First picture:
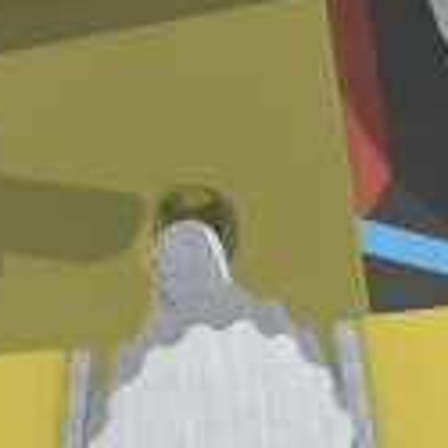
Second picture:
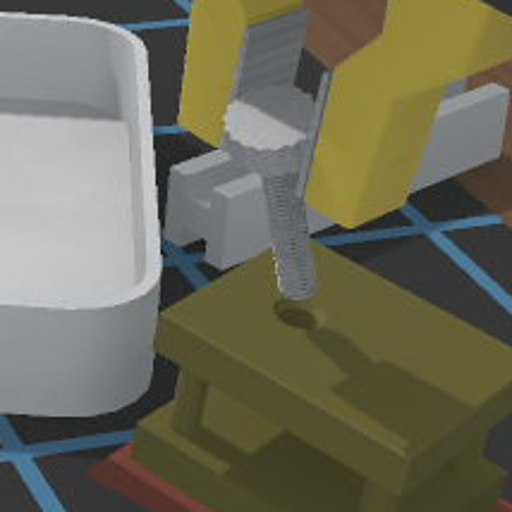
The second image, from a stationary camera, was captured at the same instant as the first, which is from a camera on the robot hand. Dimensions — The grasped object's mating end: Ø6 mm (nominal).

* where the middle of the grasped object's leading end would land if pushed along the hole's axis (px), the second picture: [291, 317]
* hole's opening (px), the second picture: [299, 313]
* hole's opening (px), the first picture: [187, 236]
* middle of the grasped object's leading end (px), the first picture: [186, 262]
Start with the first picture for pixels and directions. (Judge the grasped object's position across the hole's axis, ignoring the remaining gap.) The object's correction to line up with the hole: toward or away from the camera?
Away
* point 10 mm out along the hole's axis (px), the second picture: [311, 261]
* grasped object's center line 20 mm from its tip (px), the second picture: [284, 197]
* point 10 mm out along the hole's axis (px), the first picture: [187, 332]
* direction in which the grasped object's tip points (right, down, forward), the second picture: [0.22, 0.76, 0.61]
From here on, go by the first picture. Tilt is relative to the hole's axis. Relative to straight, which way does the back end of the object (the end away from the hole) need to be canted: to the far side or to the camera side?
Far side
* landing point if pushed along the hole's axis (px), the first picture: [186, 211]
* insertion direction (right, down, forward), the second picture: [-0.11, 0.88, 0.45]
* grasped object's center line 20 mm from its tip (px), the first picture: [201, 362]
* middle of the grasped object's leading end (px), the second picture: [298, 287]
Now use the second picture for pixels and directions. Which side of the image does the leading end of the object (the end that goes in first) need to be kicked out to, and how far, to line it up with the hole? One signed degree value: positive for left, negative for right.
15°
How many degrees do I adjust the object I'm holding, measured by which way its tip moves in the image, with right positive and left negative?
-15°
